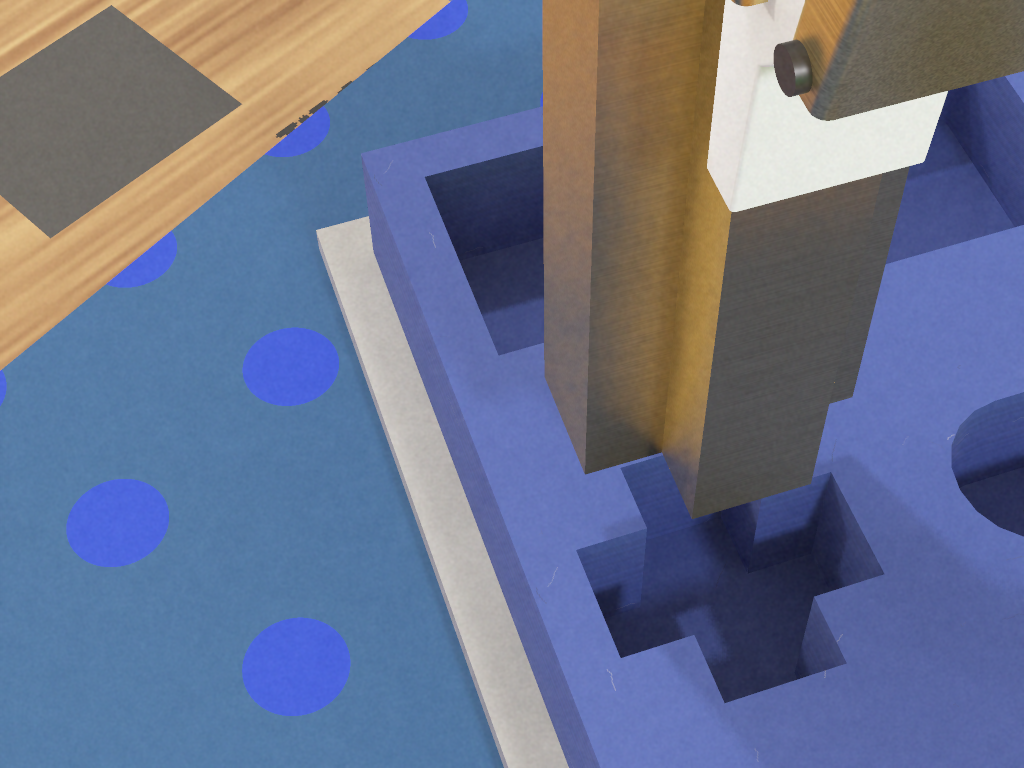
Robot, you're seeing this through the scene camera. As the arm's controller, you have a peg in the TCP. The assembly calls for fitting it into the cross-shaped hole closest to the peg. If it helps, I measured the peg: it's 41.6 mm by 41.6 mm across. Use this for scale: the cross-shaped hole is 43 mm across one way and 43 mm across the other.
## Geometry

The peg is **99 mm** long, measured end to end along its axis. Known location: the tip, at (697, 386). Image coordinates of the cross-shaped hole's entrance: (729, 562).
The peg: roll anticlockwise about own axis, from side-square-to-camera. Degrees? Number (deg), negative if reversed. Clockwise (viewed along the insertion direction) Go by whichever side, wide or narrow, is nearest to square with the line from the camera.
27

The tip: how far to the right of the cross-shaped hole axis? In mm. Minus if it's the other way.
-8.4

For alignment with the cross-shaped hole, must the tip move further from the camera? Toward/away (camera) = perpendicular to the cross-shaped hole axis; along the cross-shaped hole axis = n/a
no

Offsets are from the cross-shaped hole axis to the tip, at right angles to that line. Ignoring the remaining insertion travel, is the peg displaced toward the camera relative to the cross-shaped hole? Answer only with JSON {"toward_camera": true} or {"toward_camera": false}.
{"toward_camera": false}

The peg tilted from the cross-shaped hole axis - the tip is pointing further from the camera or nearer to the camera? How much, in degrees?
0°

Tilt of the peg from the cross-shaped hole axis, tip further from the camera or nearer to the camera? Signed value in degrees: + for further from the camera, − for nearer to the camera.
0

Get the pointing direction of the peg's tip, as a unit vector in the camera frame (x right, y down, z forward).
[0.02, 0.57, 0.82]

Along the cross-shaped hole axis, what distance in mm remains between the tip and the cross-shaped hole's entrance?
24.0 mm

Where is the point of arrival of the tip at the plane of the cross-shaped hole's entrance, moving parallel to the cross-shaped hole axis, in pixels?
(687, 473)
